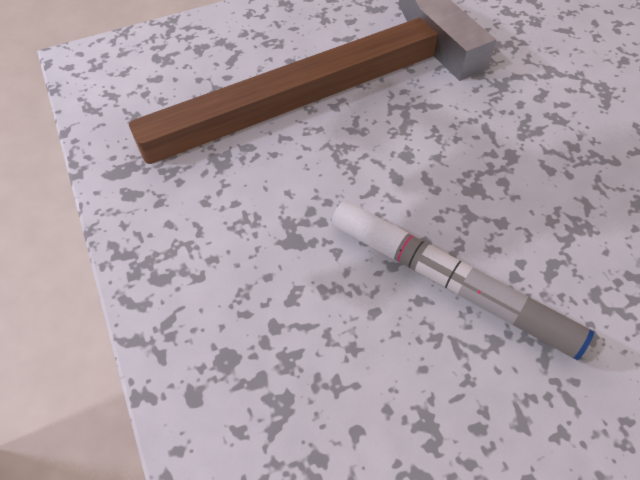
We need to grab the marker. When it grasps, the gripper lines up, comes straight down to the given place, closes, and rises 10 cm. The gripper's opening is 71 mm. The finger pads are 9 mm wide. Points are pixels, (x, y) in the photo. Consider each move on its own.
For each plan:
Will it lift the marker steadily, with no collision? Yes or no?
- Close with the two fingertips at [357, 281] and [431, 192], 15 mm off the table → No
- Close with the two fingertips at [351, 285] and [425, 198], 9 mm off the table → Yes
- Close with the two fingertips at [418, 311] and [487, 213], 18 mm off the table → No
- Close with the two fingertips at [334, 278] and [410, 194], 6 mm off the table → Yes
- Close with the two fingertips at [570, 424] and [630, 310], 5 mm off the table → No
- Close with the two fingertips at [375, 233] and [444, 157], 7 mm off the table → No
